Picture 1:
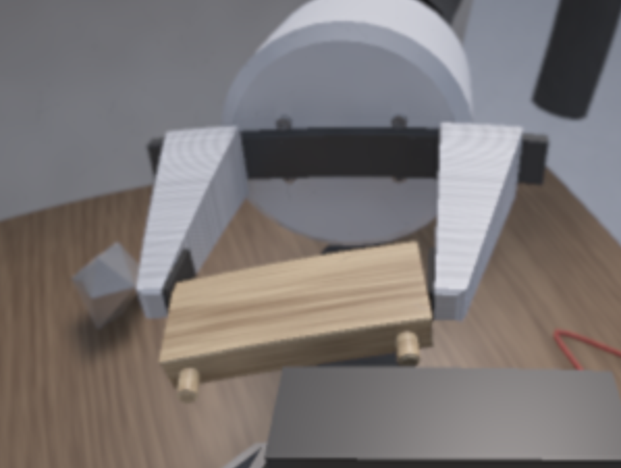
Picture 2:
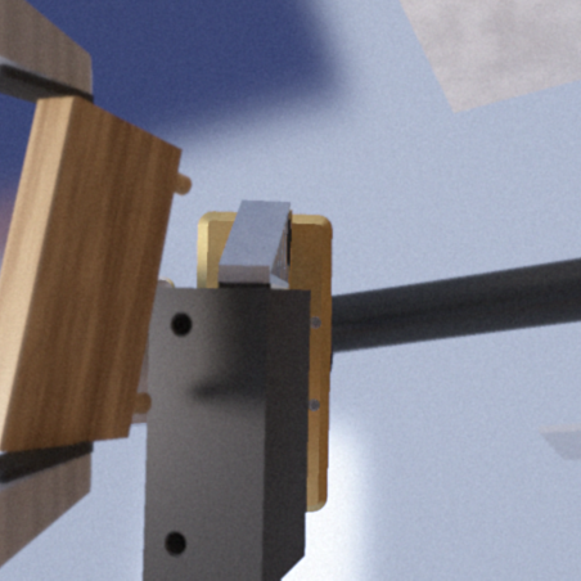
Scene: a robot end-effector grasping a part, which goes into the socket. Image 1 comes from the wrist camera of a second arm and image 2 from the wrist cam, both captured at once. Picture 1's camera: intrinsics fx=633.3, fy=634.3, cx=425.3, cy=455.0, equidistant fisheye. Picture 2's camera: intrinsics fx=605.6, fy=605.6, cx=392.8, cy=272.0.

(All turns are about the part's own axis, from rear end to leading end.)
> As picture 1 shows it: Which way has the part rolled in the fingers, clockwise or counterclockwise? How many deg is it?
Counterclockwise, 5 degrees
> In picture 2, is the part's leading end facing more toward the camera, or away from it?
Away
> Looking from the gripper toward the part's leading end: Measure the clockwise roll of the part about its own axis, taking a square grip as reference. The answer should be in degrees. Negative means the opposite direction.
5
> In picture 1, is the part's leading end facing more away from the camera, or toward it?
Toward
